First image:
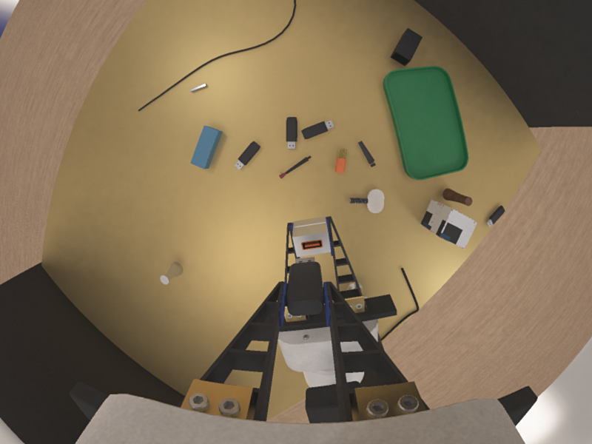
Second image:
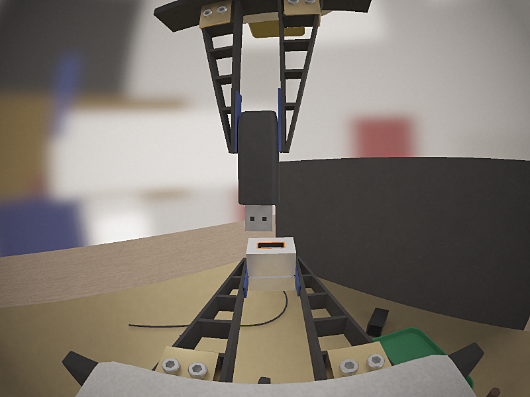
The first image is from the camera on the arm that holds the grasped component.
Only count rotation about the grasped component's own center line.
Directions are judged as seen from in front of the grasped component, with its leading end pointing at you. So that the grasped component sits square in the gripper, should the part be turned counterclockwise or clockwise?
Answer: counterclockwise
